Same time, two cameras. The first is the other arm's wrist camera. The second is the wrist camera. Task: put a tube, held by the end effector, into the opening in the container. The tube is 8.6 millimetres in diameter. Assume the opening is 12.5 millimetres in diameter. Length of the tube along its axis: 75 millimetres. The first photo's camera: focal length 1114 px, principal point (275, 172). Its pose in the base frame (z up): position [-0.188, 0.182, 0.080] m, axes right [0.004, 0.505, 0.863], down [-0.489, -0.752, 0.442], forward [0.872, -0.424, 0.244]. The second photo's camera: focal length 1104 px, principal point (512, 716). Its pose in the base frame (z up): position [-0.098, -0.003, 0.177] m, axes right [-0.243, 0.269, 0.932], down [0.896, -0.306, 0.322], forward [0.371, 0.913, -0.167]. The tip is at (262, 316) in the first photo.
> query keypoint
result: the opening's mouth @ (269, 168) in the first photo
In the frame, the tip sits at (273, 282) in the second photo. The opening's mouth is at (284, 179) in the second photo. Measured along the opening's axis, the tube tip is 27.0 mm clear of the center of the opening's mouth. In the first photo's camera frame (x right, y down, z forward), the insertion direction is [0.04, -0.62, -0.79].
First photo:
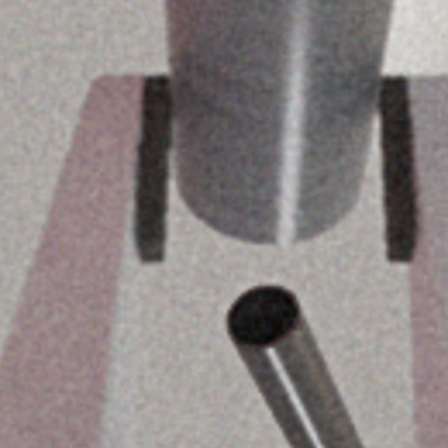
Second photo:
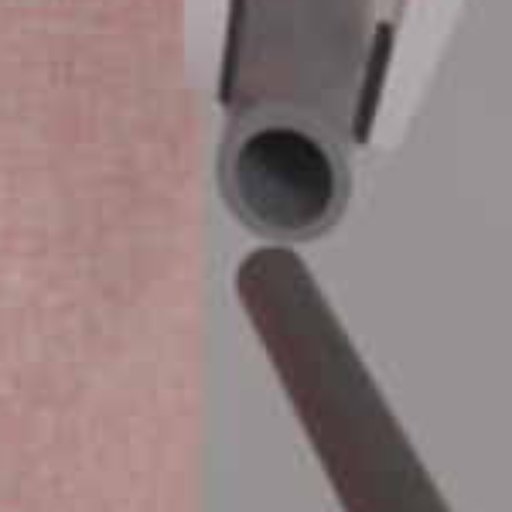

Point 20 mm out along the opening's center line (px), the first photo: (262, 287)
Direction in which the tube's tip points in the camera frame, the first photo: [-0.26, -0.64, -0.72]
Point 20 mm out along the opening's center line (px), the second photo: (275, 248)
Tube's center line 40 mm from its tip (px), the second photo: (386, 492)
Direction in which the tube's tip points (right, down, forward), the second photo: [-0.39, -0.71, 0.59]
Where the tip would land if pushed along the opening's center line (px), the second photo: (285, 185)
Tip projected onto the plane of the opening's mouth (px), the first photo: (271, 162)
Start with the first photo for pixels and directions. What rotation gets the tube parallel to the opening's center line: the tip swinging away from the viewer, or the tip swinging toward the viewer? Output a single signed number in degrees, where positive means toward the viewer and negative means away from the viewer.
2
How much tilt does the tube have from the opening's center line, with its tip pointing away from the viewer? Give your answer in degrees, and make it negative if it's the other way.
2
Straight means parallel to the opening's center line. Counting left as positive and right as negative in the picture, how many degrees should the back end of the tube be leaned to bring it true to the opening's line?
18°
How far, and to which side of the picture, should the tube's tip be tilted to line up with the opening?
18° to the right
